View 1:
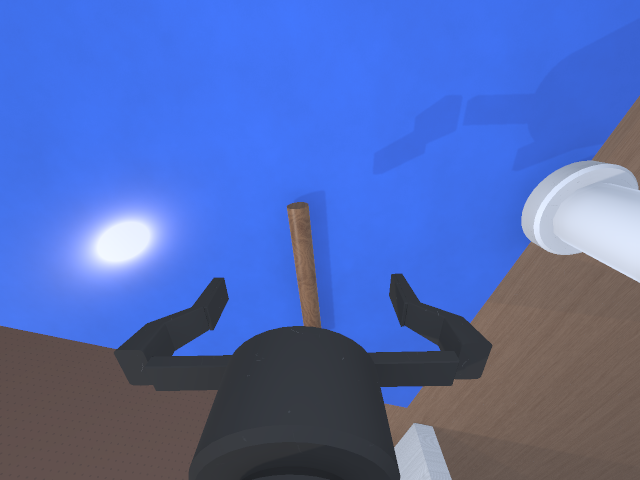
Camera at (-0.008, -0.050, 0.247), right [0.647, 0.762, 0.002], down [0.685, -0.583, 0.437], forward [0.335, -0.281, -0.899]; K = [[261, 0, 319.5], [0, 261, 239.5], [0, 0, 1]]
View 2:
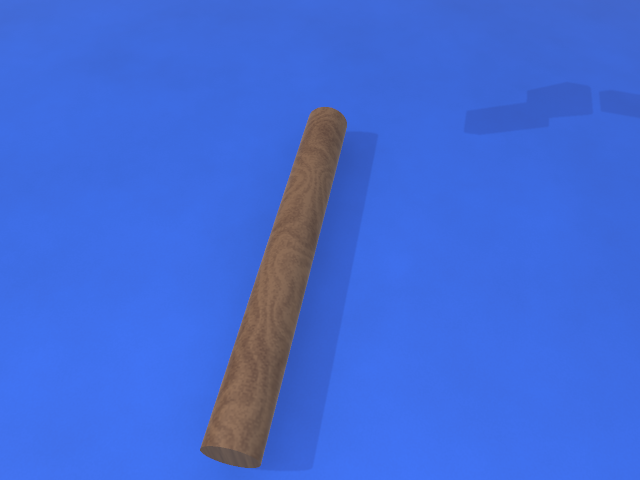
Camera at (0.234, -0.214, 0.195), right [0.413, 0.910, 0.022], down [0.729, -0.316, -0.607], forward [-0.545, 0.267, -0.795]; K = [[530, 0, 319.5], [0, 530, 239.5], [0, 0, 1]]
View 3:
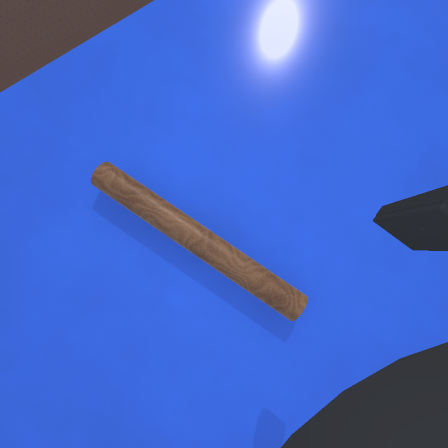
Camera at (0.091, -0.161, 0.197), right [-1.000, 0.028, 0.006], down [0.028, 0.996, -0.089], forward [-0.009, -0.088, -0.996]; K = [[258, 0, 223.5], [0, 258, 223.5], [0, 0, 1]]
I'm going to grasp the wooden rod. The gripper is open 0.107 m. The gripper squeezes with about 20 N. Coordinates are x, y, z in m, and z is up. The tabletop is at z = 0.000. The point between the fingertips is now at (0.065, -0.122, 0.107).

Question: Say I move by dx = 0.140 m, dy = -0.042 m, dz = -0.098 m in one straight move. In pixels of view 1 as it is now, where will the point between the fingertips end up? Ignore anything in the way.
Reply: (361, 328)

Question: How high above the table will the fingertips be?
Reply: 0.009 m

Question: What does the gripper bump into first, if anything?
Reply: The wooden rod
